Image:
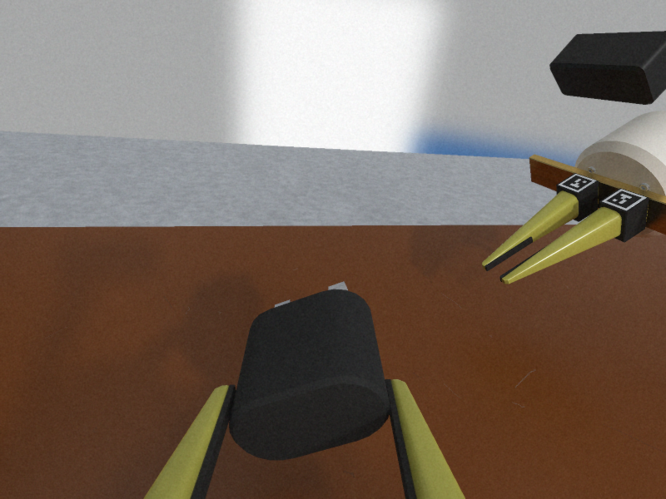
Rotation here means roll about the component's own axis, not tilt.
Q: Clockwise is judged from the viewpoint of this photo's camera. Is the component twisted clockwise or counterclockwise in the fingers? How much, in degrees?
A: 18.9° counterclockwise

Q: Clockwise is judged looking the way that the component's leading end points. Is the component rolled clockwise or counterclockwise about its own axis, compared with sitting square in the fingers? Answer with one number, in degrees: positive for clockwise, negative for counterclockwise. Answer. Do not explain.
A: -18.9

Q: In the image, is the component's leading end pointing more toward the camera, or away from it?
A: Away

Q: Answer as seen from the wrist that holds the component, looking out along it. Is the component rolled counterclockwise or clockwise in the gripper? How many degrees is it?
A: 18.9° counterclockwise
